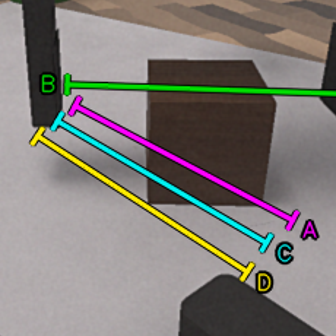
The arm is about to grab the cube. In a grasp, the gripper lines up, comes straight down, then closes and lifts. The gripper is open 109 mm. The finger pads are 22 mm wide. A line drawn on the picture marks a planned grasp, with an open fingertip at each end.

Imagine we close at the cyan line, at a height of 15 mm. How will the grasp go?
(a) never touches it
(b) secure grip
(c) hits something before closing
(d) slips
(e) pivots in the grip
d
